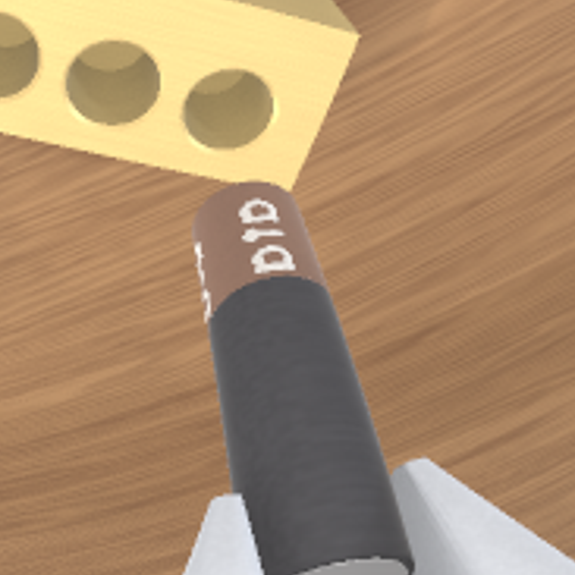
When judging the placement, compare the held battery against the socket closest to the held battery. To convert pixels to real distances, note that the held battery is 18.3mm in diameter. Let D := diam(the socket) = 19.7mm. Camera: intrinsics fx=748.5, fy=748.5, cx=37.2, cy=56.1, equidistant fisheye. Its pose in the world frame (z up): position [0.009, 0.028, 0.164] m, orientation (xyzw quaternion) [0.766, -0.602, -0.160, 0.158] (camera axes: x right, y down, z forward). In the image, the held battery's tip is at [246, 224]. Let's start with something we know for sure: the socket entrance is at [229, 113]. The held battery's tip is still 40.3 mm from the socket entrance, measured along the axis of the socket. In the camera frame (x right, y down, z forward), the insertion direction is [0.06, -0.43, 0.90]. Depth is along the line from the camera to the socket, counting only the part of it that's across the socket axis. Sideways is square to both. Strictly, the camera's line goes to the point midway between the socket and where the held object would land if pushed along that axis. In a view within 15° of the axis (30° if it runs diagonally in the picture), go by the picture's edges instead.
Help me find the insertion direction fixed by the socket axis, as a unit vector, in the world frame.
[0.00, 0.00, -1.00]
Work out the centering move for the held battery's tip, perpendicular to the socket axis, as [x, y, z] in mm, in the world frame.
[-0.9, -4.5, 0.0]
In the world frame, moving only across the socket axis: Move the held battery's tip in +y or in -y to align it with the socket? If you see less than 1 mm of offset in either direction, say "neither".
-y
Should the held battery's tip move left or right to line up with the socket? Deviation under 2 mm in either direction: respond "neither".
right
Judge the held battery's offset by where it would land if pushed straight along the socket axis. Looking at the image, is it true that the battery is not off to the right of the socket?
Yes
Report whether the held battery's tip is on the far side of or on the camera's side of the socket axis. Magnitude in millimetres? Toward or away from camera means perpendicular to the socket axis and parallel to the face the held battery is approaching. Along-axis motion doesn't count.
camera's side, 3.4 mm
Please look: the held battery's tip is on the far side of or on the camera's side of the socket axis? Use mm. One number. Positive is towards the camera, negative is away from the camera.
3.4
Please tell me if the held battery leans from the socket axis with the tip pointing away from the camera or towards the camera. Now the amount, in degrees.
0 degrees
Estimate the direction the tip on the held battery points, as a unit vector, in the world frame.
[0.00, 0.00, -1.00]
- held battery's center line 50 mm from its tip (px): [309, 483]
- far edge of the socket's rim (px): [240, 149]
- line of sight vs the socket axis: 32 degrees
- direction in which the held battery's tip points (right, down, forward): [0.06, -0.43, 0.90]
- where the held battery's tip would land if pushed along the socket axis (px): [211, 104]
